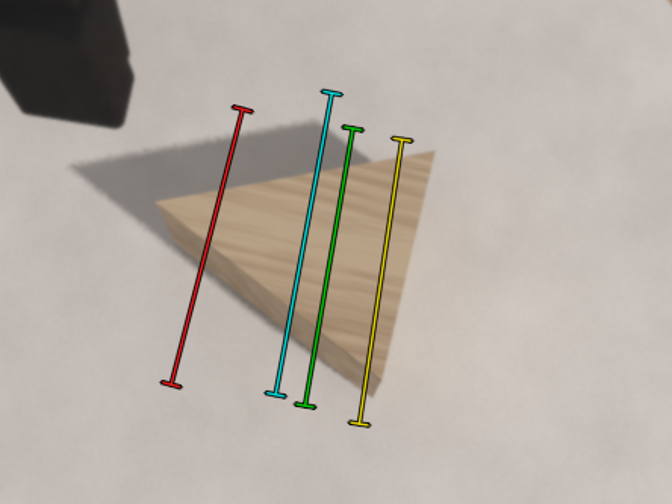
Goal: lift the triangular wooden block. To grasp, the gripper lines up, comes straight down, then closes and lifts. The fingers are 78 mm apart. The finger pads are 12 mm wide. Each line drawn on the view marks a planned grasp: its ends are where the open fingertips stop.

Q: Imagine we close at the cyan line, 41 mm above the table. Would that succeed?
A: No
